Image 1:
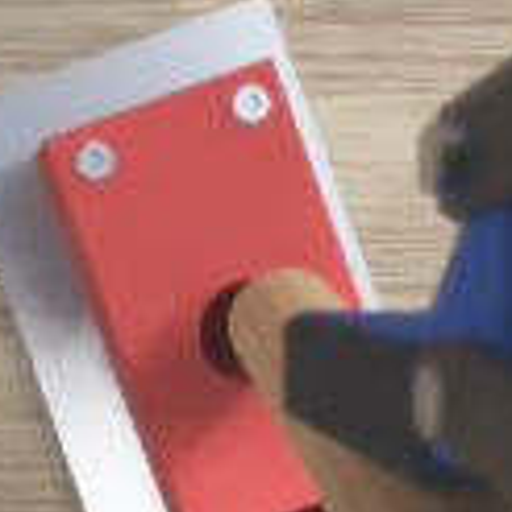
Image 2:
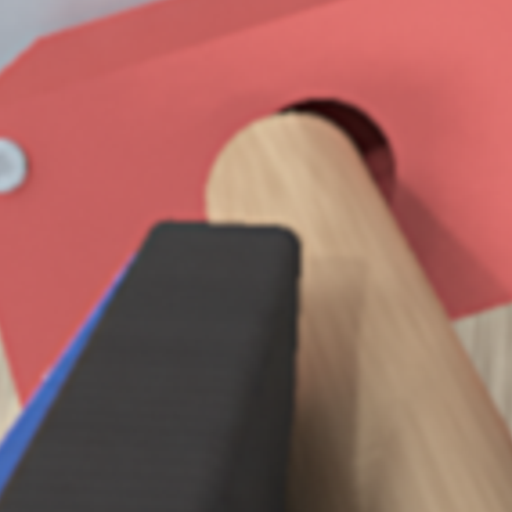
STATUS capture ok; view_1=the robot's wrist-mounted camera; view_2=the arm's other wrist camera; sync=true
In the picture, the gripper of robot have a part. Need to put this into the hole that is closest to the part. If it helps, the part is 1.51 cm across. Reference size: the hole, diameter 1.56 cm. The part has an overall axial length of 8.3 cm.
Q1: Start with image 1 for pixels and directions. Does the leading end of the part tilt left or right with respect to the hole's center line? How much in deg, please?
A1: 0°
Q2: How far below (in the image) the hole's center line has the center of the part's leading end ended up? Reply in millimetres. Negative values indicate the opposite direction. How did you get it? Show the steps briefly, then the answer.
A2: Leading end at (283, 319), hole at (253, 332)
Gap along the axis ≈ 11.1 mm
Pushed straight in, it lands at (265, 314)
Its miss has a component of 18.0 px up in the image
Scale that way ≈ 6.96 px/mm
Offset = 18.0 / 6.96 = 2.6 mm
So: -2.6
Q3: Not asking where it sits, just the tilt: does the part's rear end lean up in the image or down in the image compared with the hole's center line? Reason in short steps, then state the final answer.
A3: Leading end at (283, 319)
50 mm back along its center line: (389, 468)
If it were straight, that would be at (396, 347)
The difference has a component of 123.2 px down in the image
At about 10.04 px/mm, that's 123.2 / 10.04 = 12.3 mm
Its rear end leans asin(12.3 / 50) = 14° that way, so its leading end points up in the image
So: Down
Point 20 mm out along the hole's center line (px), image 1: (284, 342)
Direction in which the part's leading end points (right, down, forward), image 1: [-0.02, -0.26, 0.97]
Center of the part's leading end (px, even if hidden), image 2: (284, 189)
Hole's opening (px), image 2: (321, 173)
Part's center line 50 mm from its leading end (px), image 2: (382, 439)
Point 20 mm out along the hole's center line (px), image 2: (300, 243)
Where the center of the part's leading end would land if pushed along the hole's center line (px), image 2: (297, 154)
